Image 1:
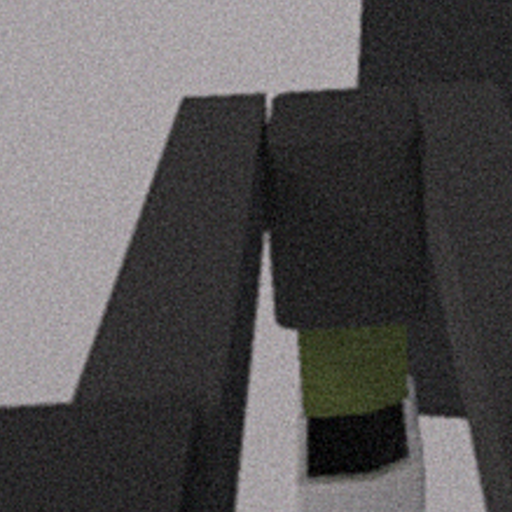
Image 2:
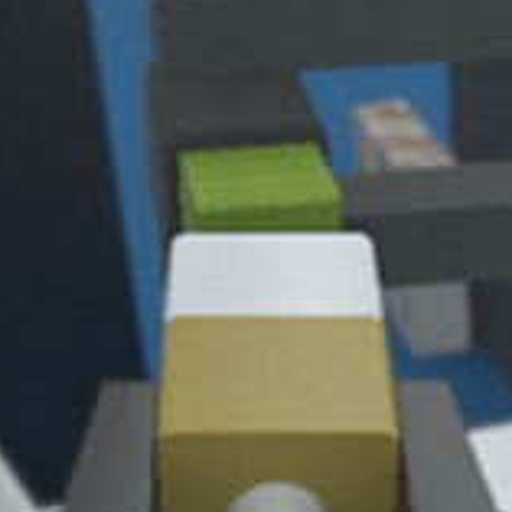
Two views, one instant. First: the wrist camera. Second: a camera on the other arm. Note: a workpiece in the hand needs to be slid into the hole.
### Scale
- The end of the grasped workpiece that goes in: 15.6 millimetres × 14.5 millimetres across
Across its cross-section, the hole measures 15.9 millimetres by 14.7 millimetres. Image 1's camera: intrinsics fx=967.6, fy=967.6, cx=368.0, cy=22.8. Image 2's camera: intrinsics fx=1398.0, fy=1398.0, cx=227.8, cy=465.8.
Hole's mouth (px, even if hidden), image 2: (270, 314)
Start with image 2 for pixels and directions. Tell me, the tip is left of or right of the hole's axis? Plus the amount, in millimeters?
0.0 mm
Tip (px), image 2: (269, 265)
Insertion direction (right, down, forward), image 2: [-0.01, 0.61, -0.80]
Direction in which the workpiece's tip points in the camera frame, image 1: [0.04, 0.95, 0.30]
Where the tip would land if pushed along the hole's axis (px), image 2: (271, 314)
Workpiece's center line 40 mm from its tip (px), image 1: (340, 118)
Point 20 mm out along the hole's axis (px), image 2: (268, 223)
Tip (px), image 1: (354, 377)
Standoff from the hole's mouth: 10.5 mm
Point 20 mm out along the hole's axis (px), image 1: (351, 327)
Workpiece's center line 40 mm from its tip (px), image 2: (215, 117)
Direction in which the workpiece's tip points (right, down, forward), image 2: [0.16, 0.60, -0.78]
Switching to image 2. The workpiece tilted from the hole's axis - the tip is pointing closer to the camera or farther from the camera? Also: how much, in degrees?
Farther, 1 degree
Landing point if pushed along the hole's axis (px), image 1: (357, 428)
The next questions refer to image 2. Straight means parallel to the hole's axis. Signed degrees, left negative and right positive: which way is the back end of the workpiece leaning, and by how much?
-9°
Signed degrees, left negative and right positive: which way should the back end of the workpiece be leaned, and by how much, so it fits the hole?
+9°
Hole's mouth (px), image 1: (356, 428)
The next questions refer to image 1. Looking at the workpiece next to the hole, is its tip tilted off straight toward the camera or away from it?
Its tip is tilted off toward the camera.
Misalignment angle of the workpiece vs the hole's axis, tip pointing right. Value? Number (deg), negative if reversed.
0
